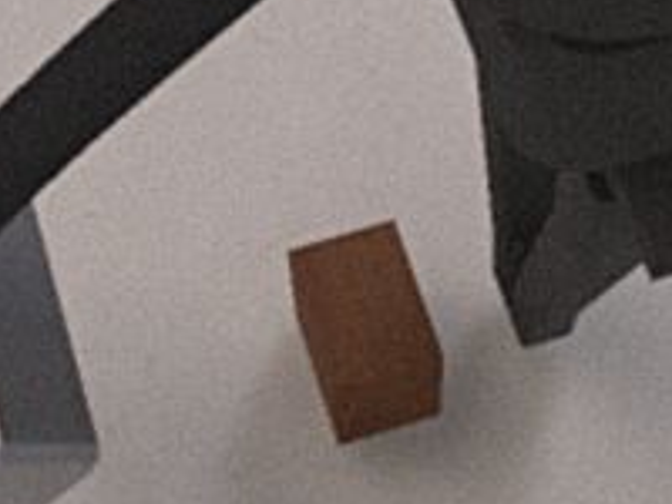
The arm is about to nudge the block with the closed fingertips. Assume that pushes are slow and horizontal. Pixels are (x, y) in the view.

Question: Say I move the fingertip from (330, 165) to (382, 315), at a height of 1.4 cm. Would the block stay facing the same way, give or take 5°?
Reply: No

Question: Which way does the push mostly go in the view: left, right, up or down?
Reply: down
